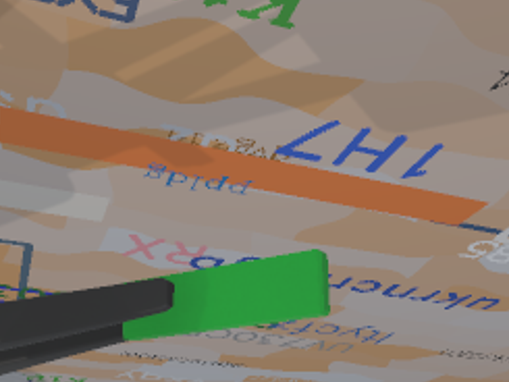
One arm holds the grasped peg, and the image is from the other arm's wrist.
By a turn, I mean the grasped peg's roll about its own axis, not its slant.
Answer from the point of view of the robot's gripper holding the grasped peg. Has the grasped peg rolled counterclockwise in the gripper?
No

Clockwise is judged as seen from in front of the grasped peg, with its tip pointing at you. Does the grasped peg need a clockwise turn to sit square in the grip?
Yes

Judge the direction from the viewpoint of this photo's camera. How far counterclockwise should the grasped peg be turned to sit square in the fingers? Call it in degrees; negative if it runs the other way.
-12
